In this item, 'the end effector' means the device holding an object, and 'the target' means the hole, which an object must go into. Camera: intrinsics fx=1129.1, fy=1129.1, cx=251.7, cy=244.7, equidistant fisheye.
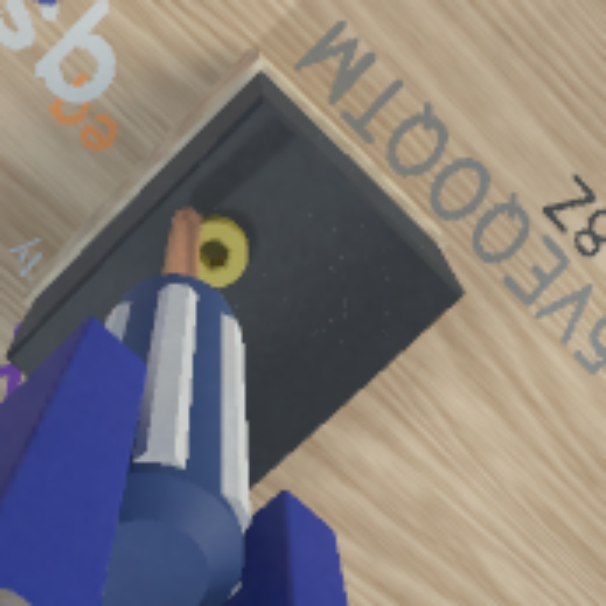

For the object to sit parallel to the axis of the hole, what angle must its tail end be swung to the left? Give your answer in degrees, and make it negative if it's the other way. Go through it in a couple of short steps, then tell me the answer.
Tip at (187, 220)
50 mm back along its center line: (176, 312)
If it were straight, that would be at (171, 316)
The difference has a component of 4.5 px to the right
At about 7.06 px/mm, that's 4.5 / 7.06 = 0.6 mm
Its tail end leans asin(0.6 / 50) = 1° that way, so its tip points to the left
Answer: +1
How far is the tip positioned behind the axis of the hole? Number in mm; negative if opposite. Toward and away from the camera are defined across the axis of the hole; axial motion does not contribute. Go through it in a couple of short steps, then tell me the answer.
Tip at (187, 220), hole at (213, 255)
Gap along the axis ≈ 1.6 mm
Pushed straight in, it lands at (187, 218)
Its miss has a component of 33.5 px toward the viewer
Scale that way ≈ 5.15 px/mm
Offset = 33.5 / 5.15 = 6.5 mm
Answer: -6.5
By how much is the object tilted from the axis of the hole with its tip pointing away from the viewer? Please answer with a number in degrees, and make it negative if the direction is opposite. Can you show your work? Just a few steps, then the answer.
If it were straight, the object would be seen about 16° from end-on
It's seen about 15° from end-on
Its tail end leans 16 - 15 = 1° toward the viewer, so its tip points away from the viewer
Answer: +1
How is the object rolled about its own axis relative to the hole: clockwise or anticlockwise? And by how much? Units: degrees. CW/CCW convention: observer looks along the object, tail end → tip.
Unclear from this view: somewhere between 5° clockwise and 24° anticlockwise. A closer look or another angle would help.
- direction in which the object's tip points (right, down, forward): [-0.02, -0.28, 0.96]
